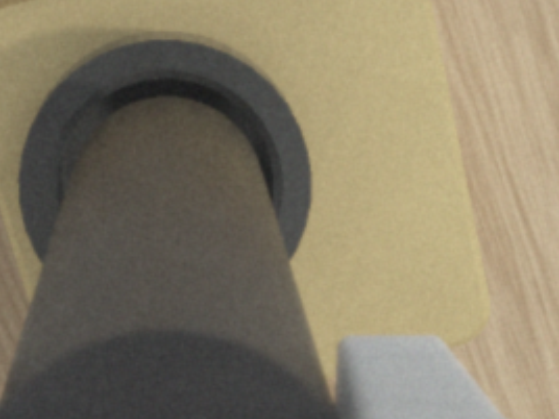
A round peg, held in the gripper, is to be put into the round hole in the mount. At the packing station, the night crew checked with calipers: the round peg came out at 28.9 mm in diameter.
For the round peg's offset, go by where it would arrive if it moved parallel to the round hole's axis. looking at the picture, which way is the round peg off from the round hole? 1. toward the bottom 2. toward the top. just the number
2
